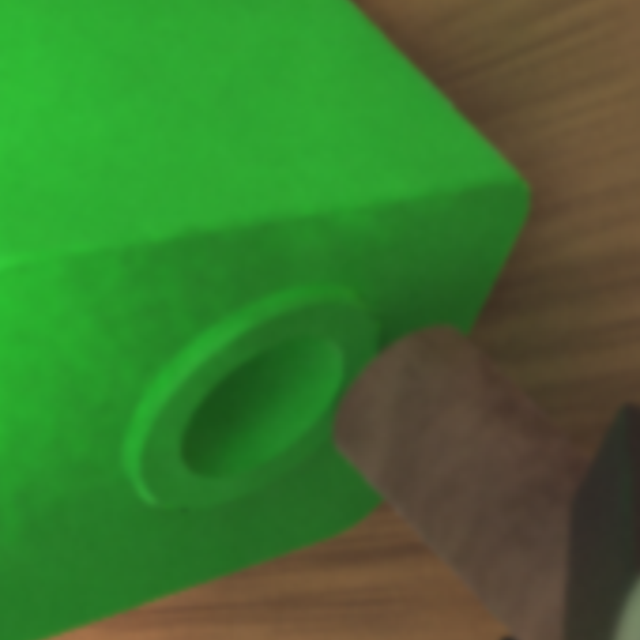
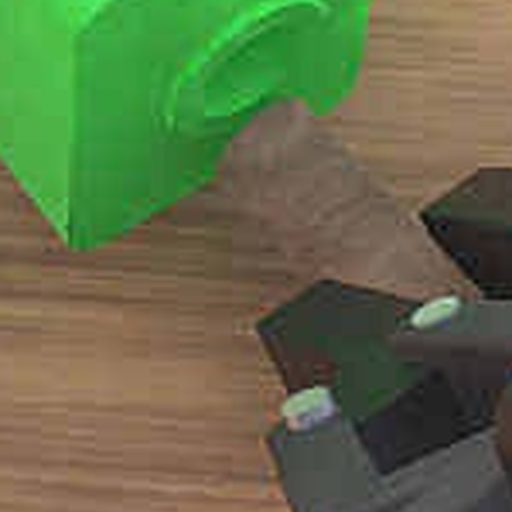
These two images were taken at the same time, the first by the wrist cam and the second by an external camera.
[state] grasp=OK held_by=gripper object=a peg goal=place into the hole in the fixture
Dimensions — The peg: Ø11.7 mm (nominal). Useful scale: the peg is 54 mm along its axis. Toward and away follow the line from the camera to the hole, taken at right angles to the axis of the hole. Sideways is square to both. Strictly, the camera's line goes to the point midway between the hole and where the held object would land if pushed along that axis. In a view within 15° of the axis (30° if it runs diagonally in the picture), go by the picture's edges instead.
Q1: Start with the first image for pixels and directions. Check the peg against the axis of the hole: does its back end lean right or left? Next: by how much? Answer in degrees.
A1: Right, 2°
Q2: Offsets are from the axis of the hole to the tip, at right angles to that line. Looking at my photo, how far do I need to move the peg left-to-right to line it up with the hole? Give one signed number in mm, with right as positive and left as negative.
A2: -8 mm
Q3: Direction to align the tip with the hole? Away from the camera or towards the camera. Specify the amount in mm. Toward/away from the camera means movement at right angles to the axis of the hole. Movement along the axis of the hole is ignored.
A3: Towards, 7 mm
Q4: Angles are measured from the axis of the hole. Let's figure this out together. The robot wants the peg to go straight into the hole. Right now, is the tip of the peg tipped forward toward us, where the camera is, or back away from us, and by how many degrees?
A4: Back away from us, 2 degrees.
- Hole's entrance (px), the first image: (264, 409)
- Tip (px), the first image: (402, 392)
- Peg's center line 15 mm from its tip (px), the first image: (544, 537)
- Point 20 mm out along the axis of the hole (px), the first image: (452, 632)
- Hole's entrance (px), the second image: (251, 71)
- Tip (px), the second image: (260, 140)
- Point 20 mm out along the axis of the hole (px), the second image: (372, 218)
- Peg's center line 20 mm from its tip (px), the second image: (387, 278)
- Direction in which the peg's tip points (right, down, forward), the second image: [-0.61, -0.73, 0.31]
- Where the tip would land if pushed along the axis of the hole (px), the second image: (248, 125)
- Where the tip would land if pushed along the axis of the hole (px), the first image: (384, 372)
